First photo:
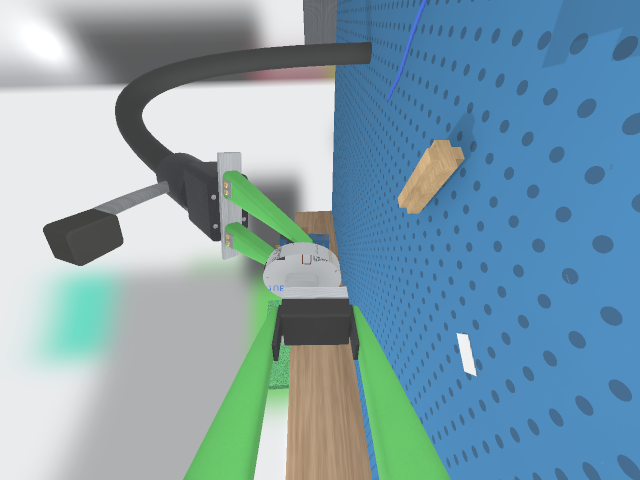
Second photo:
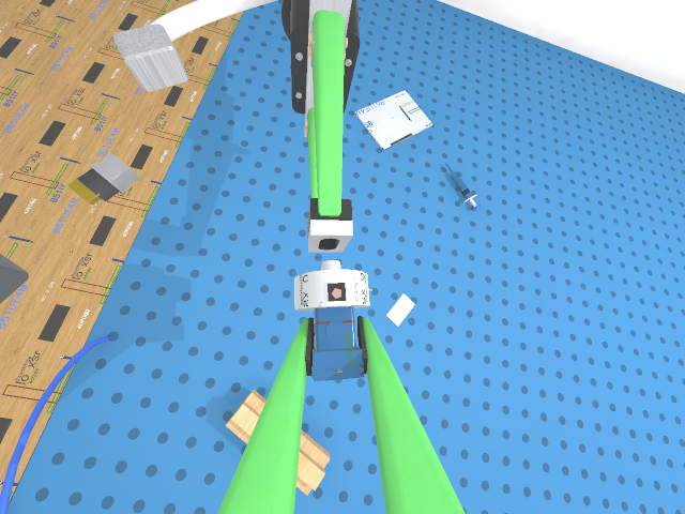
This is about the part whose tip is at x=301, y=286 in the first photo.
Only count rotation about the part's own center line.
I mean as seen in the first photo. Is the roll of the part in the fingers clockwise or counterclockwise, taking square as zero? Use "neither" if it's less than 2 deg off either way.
Counterclockwise
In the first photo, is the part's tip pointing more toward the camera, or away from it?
Toward
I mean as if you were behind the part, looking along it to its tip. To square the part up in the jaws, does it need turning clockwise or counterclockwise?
Counterclockwise
